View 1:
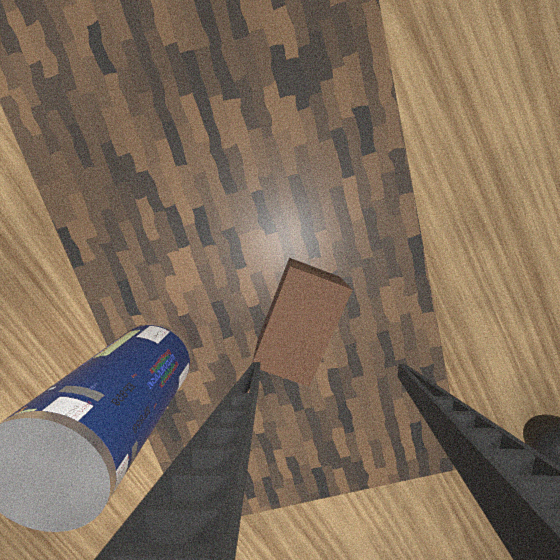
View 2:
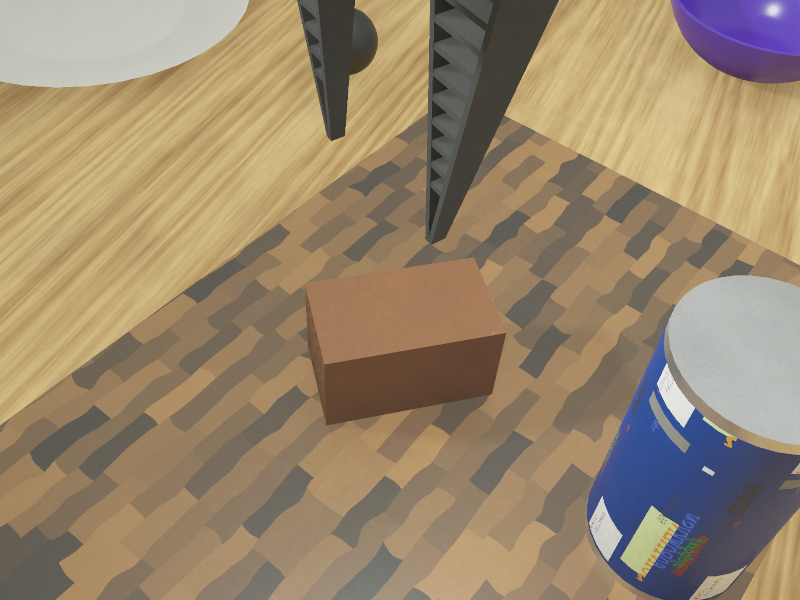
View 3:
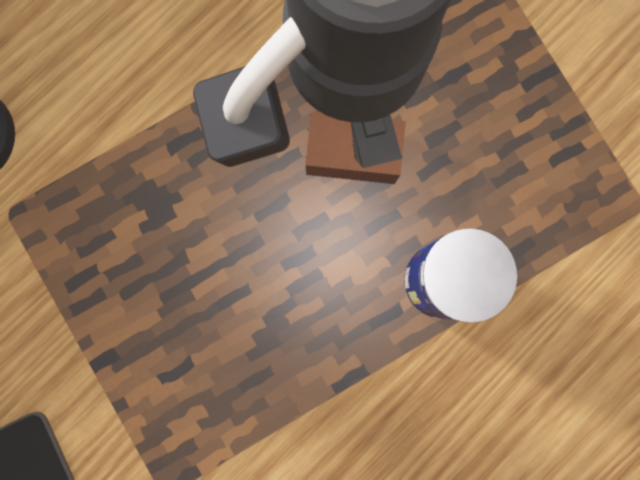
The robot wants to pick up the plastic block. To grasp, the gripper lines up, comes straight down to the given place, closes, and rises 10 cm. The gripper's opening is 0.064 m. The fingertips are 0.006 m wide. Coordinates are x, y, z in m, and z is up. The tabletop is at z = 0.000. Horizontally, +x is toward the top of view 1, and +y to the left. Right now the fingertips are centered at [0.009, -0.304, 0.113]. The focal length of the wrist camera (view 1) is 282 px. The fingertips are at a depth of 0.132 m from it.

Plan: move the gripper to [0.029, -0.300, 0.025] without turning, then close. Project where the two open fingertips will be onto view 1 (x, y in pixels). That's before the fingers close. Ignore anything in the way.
[264, 284] and [349, 285]

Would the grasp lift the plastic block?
Yes.
